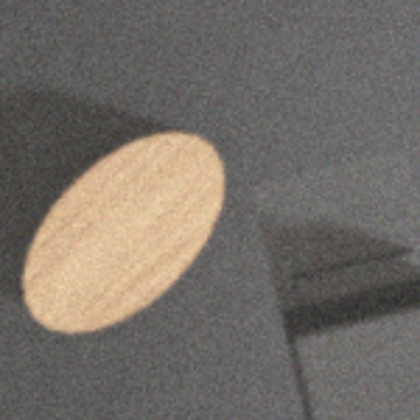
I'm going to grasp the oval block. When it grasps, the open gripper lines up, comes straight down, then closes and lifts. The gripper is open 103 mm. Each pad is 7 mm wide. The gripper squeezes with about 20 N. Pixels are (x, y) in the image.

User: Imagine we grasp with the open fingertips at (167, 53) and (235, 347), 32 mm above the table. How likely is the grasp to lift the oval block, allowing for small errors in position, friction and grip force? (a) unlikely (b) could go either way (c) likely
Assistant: b
